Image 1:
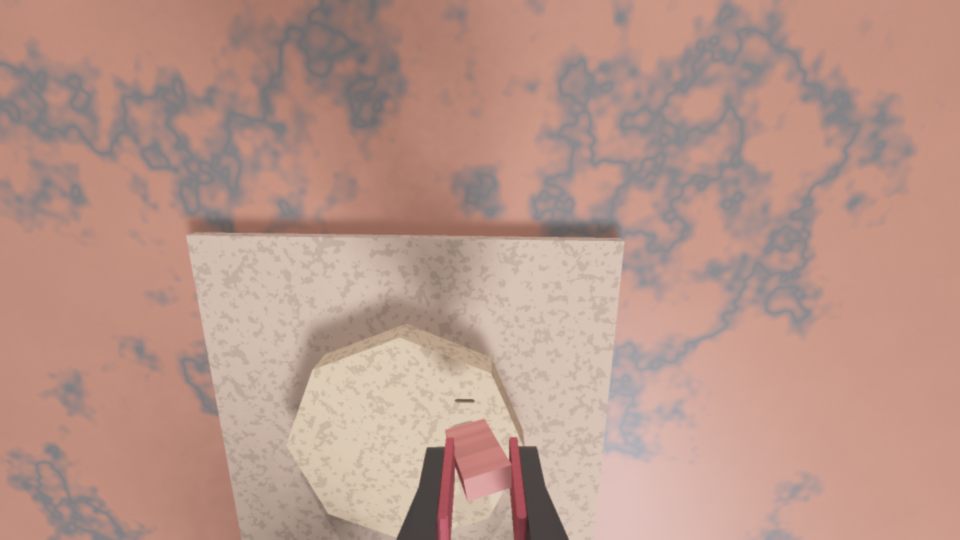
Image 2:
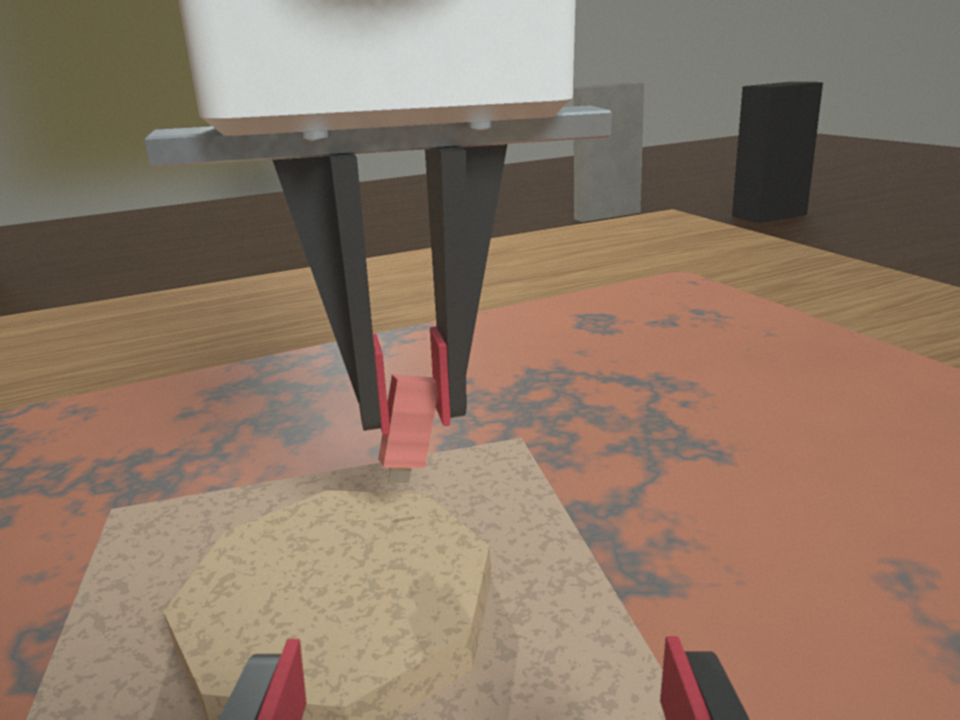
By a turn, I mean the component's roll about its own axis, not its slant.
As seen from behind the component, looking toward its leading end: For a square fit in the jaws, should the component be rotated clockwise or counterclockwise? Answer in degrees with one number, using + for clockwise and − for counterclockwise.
9
